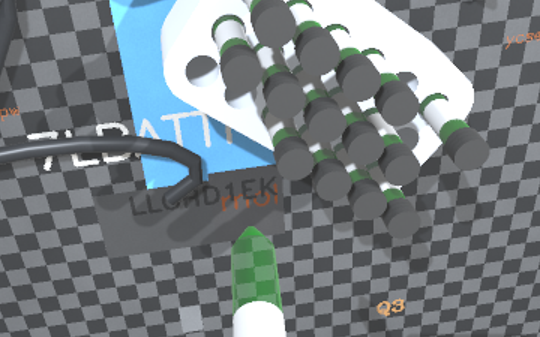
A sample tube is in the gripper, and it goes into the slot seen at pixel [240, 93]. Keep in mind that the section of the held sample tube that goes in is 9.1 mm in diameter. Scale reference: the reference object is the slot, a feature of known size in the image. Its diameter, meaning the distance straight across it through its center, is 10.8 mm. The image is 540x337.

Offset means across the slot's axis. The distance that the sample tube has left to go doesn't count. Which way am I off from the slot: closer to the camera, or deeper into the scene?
Closer to the camera.
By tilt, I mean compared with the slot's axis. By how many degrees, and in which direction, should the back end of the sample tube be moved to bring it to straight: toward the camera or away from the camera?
3°, away from the camera
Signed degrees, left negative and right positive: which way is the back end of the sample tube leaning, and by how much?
-5°
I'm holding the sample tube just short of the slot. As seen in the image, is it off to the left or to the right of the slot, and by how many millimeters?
To the left, 6.6 mm
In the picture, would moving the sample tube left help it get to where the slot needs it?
No
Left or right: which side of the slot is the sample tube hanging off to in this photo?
left
